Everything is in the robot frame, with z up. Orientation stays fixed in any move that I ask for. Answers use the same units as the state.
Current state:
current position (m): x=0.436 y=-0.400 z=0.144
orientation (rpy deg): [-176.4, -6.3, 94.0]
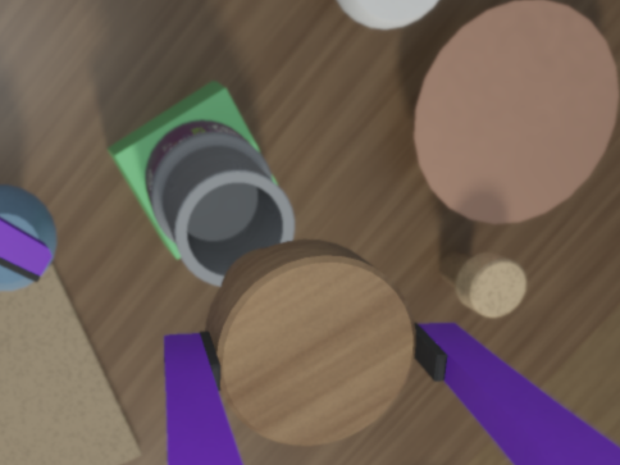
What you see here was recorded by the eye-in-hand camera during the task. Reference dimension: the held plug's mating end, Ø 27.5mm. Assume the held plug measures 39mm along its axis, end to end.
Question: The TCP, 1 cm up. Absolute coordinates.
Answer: x=0.436 y=-0.400 z=0.154

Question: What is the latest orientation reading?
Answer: [-176.4, -6.3, 94.0]
